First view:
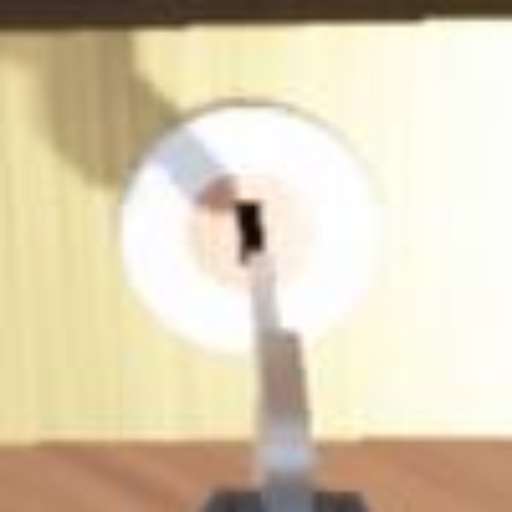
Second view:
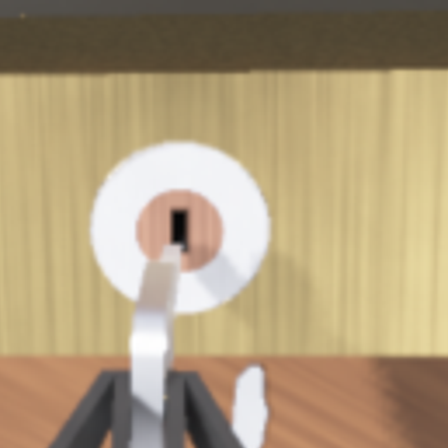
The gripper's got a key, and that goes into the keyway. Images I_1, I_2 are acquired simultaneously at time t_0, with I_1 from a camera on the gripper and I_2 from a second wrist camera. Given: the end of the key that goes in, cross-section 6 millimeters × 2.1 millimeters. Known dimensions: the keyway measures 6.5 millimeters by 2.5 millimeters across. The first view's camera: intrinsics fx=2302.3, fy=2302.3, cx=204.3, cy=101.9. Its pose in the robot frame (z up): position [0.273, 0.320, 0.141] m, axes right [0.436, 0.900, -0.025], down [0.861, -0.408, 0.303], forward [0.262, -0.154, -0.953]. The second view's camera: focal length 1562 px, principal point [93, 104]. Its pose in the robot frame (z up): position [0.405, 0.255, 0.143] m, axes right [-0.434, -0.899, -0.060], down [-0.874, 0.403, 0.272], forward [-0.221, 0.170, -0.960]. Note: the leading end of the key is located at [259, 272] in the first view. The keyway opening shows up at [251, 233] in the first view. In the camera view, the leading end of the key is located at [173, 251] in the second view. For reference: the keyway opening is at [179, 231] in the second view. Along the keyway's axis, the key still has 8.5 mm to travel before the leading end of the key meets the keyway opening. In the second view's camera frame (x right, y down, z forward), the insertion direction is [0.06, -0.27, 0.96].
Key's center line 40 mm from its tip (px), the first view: [282, 505]
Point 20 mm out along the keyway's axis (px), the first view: [249, 320]
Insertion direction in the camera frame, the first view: [0.03, -0.30, 0.95]
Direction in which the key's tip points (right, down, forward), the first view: [-0.02, -0.34, 0.94]
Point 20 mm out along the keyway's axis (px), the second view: [178, 289]
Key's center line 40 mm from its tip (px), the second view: [152, 378]
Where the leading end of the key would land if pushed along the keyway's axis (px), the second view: [173, 228]
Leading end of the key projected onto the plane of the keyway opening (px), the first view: [259, 237]
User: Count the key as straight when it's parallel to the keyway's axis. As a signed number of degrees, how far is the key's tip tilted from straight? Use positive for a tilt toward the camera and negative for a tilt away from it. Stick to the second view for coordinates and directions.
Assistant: -2°
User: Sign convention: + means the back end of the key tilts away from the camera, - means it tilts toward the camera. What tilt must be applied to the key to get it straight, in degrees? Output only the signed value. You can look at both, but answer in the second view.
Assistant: +2
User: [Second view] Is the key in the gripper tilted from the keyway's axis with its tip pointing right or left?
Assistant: Right
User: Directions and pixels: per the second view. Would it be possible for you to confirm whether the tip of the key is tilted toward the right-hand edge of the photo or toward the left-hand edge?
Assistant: It is tilted toward the right-hand edge.
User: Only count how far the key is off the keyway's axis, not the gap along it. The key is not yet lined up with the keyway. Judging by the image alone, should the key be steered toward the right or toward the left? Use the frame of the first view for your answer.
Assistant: Toward the left
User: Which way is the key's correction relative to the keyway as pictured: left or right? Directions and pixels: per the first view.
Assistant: Left
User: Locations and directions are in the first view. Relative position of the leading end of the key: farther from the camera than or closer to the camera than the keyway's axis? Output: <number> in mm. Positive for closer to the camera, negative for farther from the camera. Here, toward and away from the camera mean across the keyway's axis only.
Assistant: -0.3
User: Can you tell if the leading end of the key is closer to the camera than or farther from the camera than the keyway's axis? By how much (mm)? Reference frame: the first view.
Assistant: Farther, 0.3 mm
